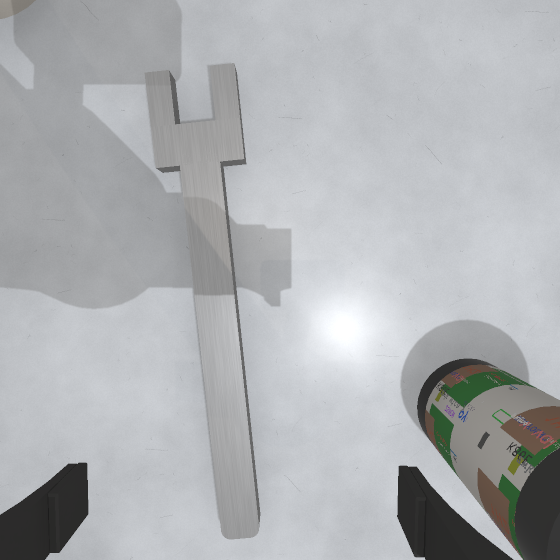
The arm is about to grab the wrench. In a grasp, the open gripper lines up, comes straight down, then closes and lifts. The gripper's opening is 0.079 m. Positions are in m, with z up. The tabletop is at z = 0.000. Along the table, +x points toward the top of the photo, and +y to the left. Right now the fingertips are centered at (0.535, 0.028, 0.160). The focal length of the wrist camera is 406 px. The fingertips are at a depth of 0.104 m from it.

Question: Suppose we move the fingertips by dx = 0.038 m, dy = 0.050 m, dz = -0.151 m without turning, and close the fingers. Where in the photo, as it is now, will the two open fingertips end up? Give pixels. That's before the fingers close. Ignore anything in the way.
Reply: (122, 288) and (249, 289)

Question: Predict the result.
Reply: It's held firmly, and lifts cleanly.
